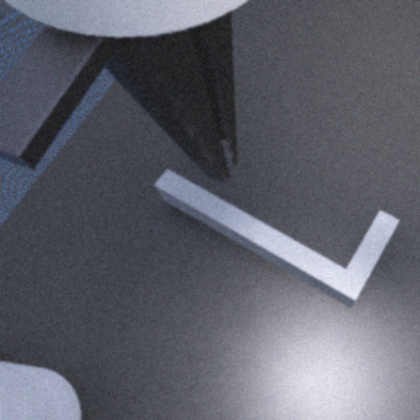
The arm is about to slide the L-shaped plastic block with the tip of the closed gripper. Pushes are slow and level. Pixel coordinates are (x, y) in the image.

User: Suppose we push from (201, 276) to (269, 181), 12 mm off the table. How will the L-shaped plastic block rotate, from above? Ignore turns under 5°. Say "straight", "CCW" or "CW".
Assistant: CW

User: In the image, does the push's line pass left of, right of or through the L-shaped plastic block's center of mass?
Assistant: Left of it

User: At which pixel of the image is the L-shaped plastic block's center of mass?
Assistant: (284, 240)

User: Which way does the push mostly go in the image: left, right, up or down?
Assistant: up
